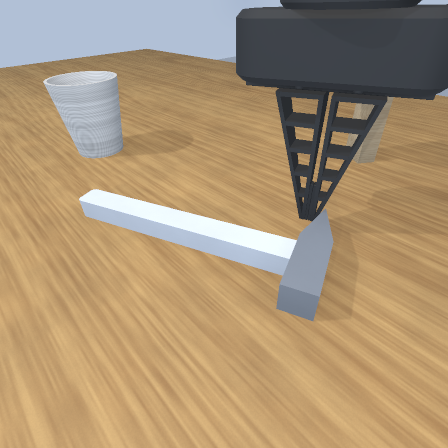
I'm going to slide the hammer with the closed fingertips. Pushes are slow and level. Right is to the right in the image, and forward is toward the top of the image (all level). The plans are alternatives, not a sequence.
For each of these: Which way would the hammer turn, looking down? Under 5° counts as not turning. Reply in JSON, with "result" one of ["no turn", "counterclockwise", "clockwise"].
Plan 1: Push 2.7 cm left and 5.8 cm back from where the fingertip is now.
{"result": "no turn"}
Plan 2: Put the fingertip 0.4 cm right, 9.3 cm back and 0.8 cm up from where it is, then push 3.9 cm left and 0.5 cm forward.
{"result": "clockwise"}
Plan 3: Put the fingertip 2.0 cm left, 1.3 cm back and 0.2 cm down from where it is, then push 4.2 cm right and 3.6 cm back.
{"result": "clockwise"}
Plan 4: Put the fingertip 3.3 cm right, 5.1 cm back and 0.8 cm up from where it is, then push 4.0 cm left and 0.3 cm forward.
{"result": "no turn"}
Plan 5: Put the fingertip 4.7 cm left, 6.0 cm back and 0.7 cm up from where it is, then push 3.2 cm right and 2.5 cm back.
{"result": "counterclockwise"}
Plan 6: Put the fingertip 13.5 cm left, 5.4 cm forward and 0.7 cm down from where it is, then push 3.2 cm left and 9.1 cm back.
{"result": "counterclockwise"}
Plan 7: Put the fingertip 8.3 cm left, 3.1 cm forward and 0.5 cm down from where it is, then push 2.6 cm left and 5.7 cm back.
{"result": "counterclockwise"}
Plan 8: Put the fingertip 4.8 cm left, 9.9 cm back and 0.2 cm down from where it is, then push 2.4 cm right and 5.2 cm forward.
{"result": "no turn"}
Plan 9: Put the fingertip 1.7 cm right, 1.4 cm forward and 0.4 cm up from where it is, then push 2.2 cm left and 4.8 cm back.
{"result": "clockwise"}
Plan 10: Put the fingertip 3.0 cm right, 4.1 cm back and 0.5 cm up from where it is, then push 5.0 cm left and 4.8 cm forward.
{"result": "counterclockwise"}
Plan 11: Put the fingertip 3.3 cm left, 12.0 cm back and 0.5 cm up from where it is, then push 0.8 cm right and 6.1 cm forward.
{"result": "no turn"}
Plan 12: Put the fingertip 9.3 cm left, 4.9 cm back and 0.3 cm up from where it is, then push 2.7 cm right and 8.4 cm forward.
{"result": "clockwise"}
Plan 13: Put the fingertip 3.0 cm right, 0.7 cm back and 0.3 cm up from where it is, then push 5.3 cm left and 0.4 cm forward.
{"result": "counterclockwise"}
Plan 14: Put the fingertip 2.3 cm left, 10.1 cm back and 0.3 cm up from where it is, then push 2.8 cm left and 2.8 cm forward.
{"result": "clockwise"}
